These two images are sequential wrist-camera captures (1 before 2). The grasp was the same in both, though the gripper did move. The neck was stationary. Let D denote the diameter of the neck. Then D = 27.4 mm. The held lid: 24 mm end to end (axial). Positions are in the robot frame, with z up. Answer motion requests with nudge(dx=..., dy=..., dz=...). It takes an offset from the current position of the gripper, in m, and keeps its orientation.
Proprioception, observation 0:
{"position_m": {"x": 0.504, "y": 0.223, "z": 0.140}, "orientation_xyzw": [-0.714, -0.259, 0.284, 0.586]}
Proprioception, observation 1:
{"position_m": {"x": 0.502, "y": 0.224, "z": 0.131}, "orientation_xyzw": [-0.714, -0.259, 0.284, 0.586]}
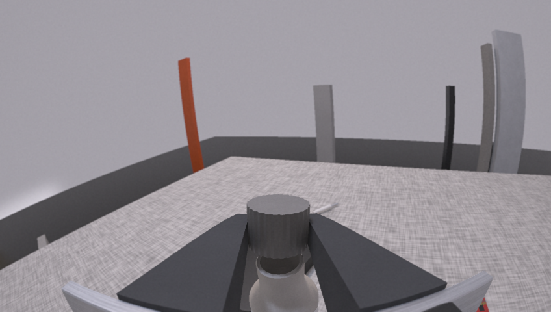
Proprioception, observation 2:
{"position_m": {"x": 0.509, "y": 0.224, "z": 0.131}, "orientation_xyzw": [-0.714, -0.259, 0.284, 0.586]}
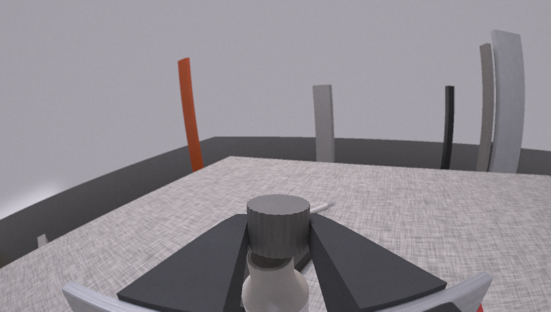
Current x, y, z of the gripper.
{"x": 0.509, "y": 0.224, "z": 0.131}

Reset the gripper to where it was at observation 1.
nudge(dx=-0.007, dy=0.000, dz=0.000)
